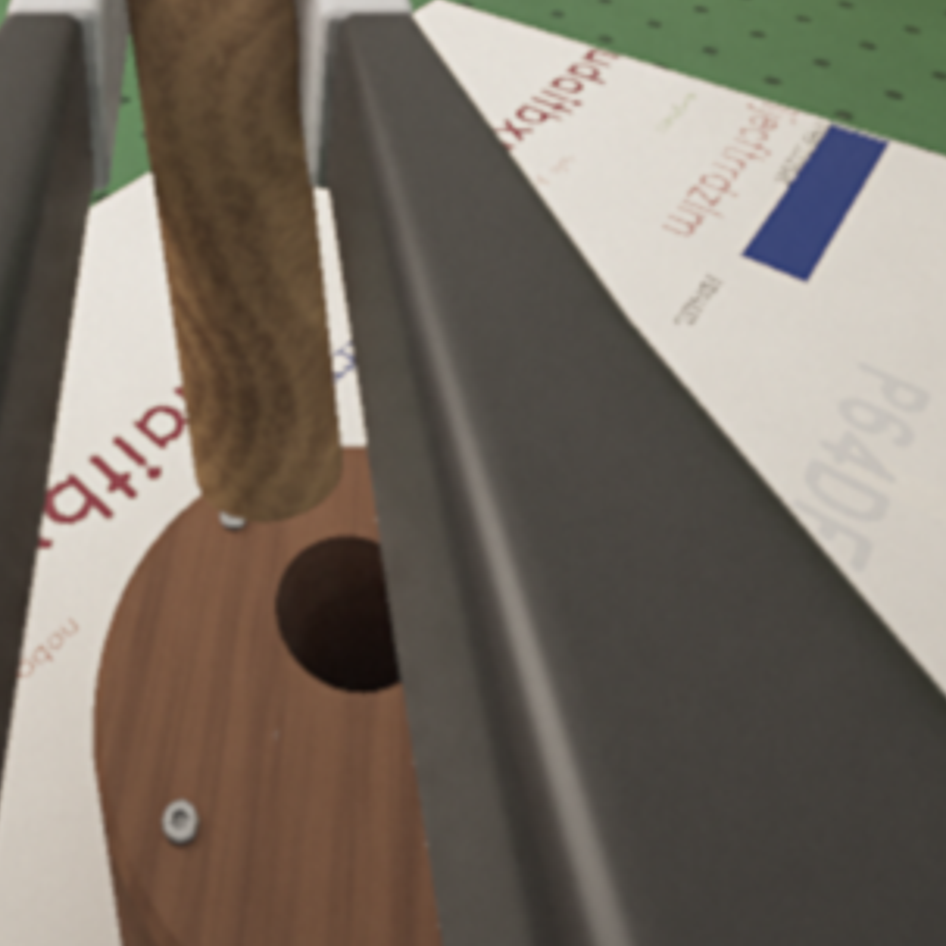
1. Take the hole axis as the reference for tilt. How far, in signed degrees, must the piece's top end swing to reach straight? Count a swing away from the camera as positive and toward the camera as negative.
-9°
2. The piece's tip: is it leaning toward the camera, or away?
toward
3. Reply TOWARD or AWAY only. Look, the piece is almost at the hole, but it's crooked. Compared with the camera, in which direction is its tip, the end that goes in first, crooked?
TOWARD
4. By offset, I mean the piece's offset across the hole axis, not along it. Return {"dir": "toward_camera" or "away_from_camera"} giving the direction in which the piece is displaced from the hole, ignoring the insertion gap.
{"dir": "toward_camera"}
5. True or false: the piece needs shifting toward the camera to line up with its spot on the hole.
False
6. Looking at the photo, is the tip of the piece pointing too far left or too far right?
It's pointing too far right.
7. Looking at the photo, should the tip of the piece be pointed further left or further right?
It should be pointed further left.
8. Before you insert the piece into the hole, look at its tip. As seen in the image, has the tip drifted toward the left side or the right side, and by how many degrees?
The right side, 5 degrees
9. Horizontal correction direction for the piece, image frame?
right
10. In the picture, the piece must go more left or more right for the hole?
More right
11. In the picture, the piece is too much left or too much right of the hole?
Too much left
